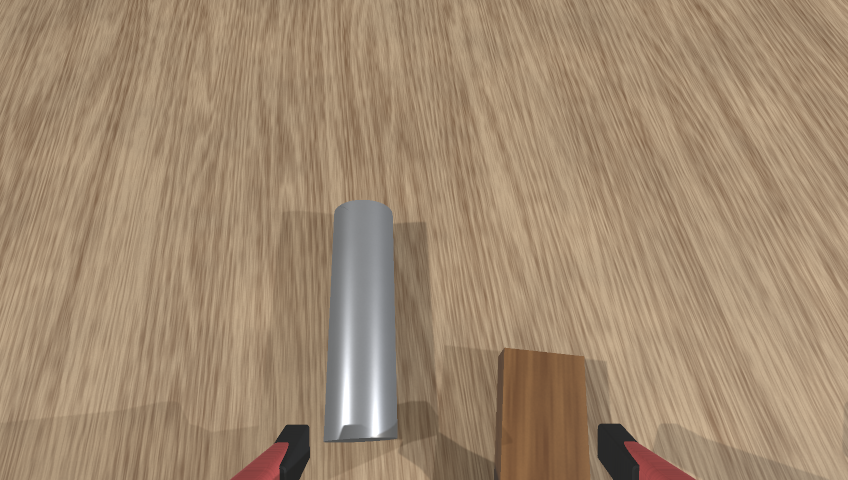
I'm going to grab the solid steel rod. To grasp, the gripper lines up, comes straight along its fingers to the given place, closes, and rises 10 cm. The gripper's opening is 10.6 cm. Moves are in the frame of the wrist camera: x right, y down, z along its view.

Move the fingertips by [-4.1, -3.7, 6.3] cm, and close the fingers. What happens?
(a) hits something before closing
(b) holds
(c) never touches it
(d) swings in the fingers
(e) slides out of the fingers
b
